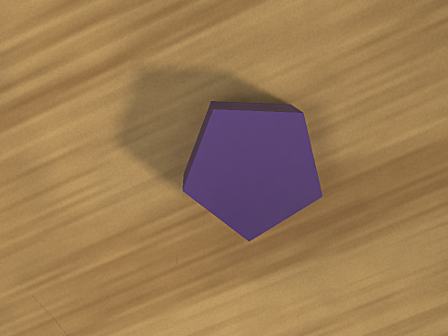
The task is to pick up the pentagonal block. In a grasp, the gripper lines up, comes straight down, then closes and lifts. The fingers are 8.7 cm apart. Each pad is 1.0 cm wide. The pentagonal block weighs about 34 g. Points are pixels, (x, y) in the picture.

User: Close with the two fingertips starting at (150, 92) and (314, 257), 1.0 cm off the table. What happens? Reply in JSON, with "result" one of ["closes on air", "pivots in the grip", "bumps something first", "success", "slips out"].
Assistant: {"result": "success"}
